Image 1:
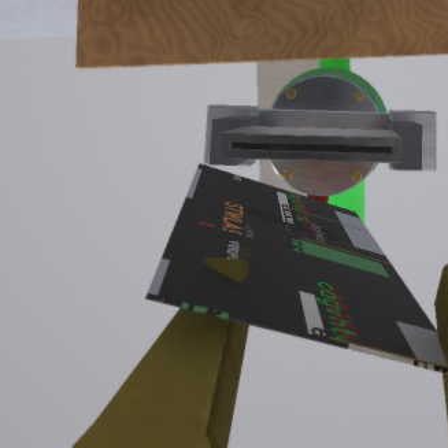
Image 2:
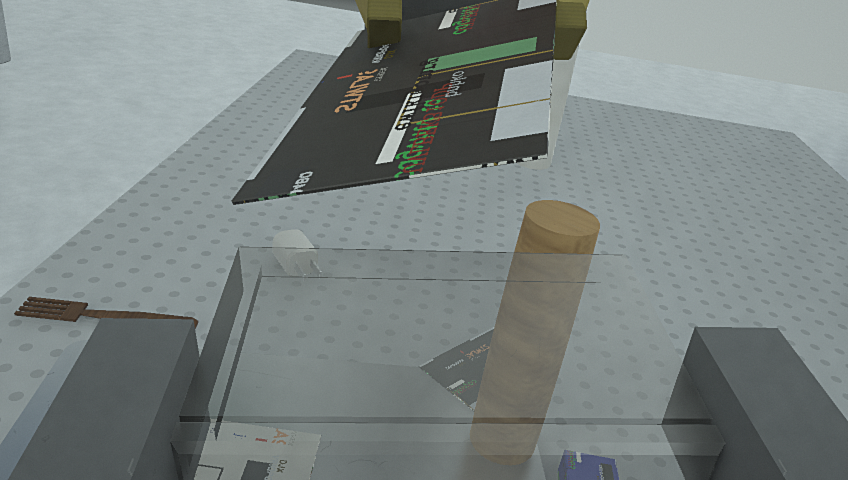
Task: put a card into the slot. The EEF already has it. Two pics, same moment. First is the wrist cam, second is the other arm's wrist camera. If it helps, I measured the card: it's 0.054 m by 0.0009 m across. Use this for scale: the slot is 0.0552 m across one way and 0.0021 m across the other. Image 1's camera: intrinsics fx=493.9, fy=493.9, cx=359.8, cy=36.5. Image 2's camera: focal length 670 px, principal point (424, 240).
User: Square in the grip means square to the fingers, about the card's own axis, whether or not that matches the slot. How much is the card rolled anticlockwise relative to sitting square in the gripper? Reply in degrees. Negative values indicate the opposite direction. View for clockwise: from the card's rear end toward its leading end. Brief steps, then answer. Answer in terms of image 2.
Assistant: Across its leading end, its midline runs from (238, 202) to (537, 157)
Square in the fingers, that would run from (225, 159) to (538, 204)
So it's rolled about 19° clockwise
So: -19
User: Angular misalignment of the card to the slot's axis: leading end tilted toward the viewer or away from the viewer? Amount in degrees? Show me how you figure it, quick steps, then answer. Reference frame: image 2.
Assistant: Leading end at (377, 181)
50 mm back along its center line: (430, 63)
If it were straight, that would be at (381, 78)
The difference has a component of 15.2 px toward the viewer
At about 4.44 px/mm, that's 15.2 / 4.44 = 3.4 mm
Its rear end leans asin(3.4 / 50) = 4° that way, so its leading end points away from the viewer
So: away, 4°
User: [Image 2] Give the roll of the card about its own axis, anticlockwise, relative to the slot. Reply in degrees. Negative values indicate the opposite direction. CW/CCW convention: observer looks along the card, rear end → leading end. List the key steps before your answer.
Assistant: Across its leading end, its midline runs from (238, 202) to (537, 157)
Matched to the slot, that would run from (225, 160) to (538, 203)
So it's rolled about 18° clockwise
So: -18
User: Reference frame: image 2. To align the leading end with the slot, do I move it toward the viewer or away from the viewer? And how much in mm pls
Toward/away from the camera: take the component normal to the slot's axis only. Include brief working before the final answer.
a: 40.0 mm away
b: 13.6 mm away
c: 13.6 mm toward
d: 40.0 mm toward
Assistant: Leading end at (377, 181), slot at (433, 271)
Gap along the axis ≈ 6.2 mm
Pushed straight in, it lands at (377, 200)
Its miss has a component of 72.9 px toward the viewer
Scale that way ≈ 5.37 px/mm
Offset = 72.9 / 5.37 = 13.6 mm
So: b
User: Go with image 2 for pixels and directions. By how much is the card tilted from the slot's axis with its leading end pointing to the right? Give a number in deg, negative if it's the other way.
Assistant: -13
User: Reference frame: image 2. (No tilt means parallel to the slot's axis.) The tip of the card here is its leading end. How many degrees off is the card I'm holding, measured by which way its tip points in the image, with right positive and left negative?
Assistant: -13°
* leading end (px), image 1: (279, 189)
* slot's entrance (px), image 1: (311, 148)
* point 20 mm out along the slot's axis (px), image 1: (306, 154)
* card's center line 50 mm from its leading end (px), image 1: (294, 249)
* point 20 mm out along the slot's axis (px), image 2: (428, 210)
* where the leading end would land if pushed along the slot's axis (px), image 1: (282, 186)
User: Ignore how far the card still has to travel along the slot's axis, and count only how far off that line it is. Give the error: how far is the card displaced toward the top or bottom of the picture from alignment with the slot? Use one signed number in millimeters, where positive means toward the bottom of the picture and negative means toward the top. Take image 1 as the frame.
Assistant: +12.7 mm
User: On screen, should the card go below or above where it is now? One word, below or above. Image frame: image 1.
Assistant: above
